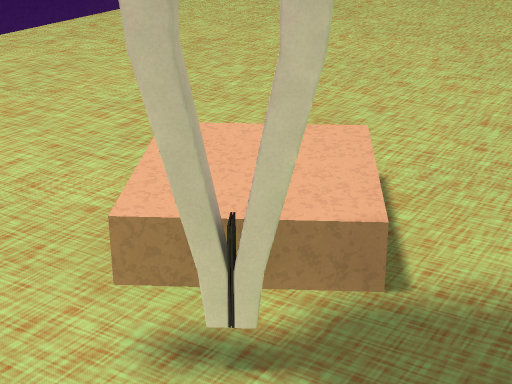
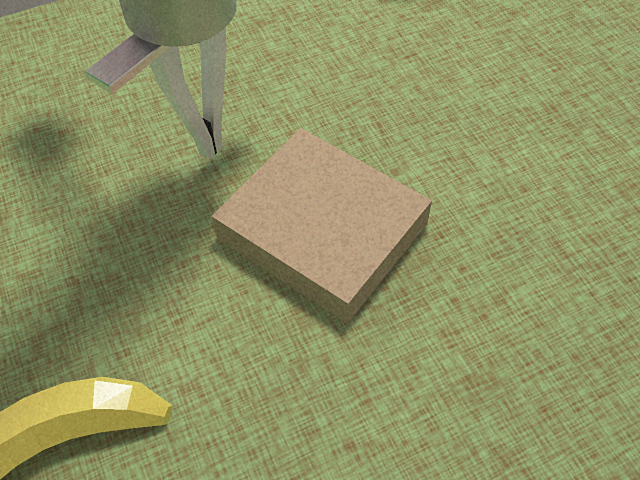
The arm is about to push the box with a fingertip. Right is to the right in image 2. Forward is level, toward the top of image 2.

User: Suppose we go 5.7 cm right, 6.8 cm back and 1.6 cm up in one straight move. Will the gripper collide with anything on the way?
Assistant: Yes.
